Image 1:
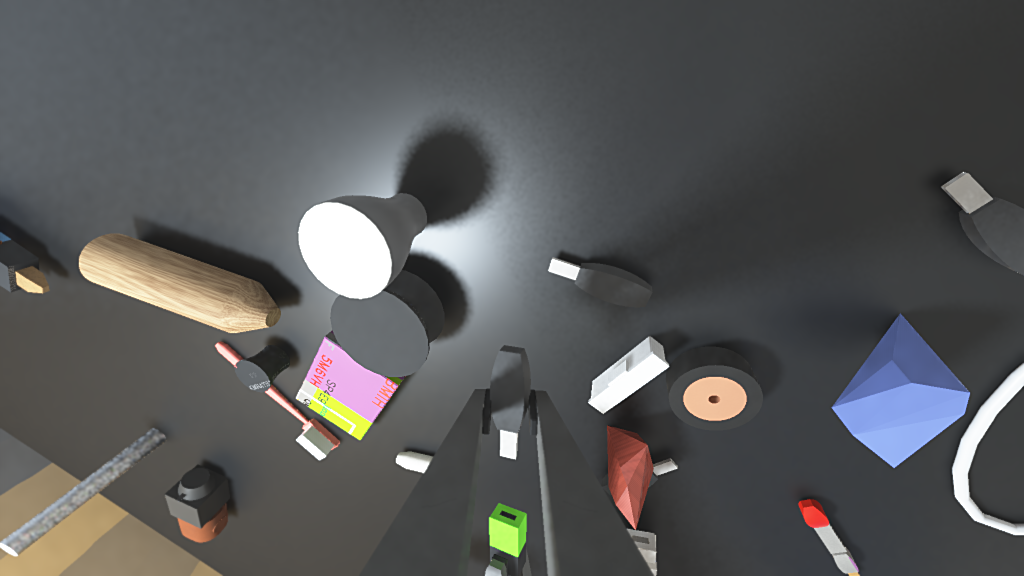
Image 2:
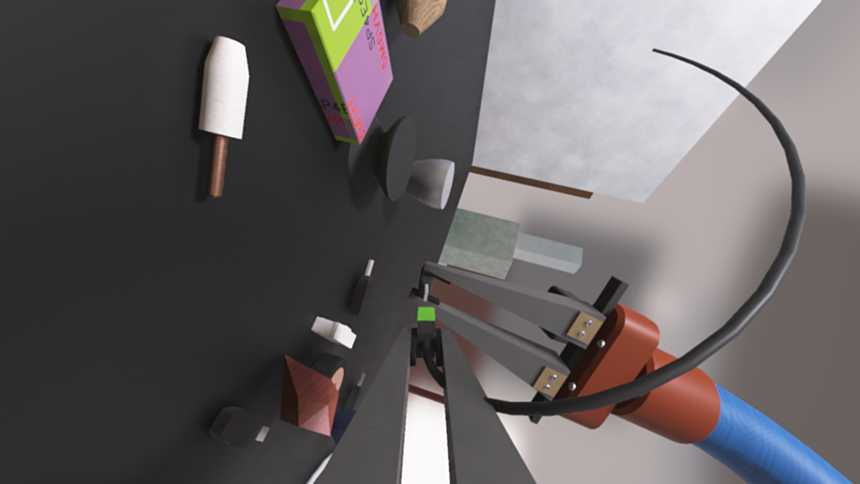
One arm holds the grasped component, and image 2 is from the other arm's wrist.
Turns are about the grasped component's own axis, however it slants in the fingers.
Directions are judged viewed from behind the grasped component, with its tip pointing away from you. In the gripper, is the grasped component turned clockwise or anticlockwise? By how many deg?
Clockwise, 17°
